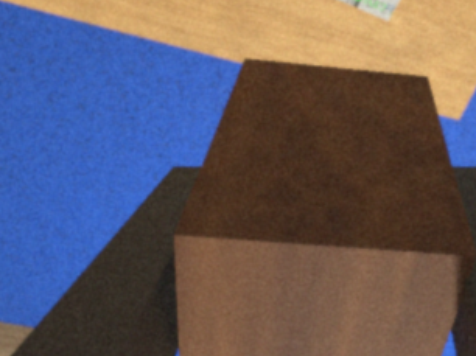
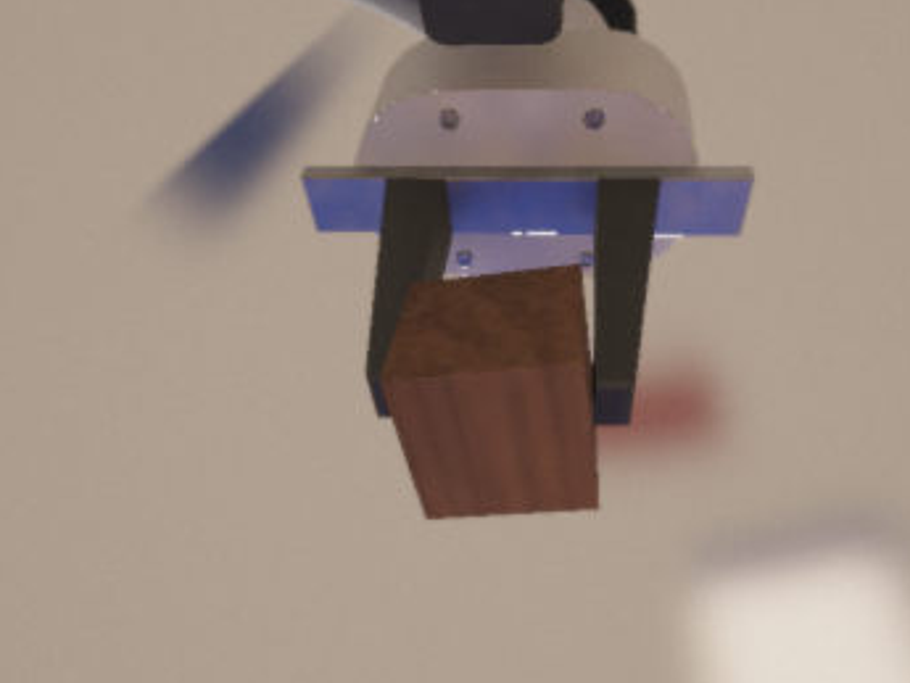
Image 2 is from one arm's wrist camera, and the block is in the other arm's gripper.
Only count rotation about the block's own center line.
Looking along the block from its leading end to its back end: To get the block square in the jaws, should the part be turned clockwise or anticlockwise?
clockwise
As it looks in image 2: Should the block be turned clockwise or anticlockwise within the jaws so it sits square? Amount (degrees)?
clockwise, 8°
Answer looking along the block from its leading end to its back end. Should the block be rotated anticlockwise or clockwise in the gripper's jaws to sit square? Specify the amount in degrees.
clockwise, 8°
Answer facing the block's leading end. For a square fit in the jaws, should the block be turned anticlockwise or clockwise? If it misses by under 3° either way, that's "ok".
clockwise
